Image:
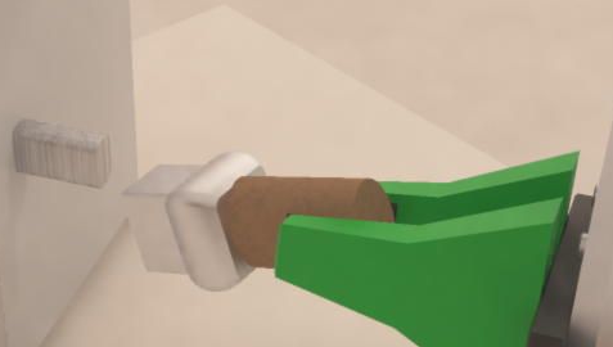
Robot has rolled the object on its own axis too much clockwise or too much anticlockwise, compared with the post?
clockwise
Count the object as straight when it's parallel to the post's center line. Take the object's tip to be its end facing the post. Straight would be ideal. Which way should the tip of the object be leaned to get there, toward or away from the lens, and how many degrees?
Toward the lens, 23.8°
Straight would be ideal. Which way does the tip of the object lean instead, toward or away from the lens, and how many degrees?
Away from the lens, 23.8°
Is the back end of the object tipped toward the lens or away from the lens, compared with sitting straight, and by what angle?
Toward the lens, 23.8°
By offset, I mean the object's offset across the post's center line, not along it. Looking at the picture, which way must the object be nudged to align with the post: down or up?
Up
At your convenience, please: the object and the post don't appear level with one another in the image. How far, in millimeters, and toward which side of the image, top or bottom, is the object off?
Toward the bottom, 10 mm
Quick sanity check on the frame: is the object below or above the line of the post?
Below
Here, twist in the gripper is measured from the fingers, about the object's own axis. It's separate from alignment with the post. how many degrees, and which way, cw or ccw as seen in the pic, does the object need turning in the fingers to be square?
12.1° cw
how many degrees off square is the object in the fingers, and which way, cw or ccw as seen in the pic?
12.1° ccw
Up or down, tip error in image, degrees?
Down 7.2°
